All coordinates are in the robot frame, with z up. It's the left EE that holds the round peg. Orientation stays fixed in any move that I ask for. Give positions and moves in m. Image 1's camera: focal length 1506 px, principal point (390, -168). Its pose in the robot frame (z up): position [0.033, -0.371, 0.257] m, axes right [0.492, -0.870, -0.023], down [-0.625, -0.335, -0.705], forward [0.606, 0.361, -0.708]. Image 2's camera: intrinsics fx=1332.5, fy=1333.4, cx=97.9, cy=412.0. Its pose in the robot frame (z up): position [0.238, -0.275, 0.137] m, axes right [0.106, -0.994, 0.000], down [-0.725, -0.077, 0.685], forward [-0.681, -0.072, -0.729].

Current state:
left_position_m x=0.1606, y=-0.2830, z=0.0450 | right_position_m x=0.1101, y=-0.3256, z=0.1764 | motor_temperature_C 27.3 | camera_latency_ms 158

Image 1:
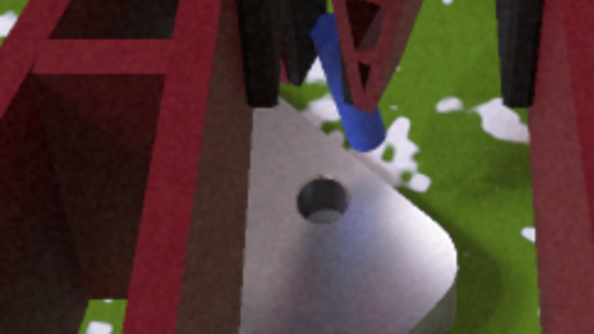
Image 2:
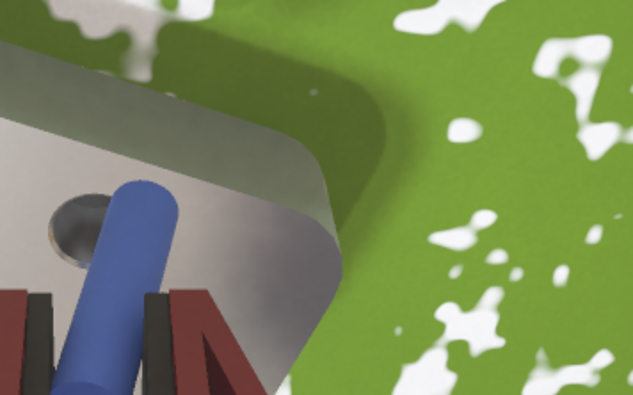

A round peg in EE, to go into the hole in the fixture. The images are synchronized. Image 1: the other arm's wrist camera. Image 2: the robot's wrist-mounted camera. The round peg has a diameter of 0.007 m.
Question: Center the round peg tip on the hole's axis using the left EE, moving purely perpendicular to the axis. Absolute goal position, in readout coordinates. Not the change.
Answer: x=0.1504, y=-0.2790, z=0.0450
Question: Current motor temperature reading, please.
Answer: 27.3 C
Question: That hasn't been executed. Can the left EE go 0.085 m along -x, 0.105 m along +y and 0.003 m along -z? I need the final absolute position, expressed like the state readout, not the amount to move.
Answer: x=0.0756, y=-0.1780, z=0.0420
